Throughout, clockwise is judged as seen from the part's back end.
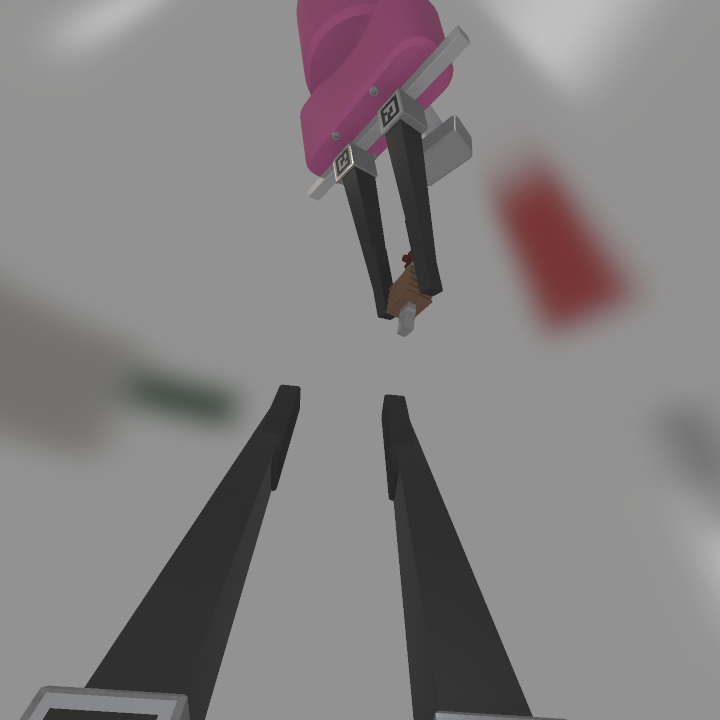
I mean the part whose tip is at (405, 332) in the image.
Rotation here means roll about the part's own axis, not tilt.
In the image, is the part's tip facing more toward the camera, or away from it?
toward

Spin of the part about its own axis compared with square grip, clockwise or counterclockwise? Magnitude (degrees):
clockwise, 14°
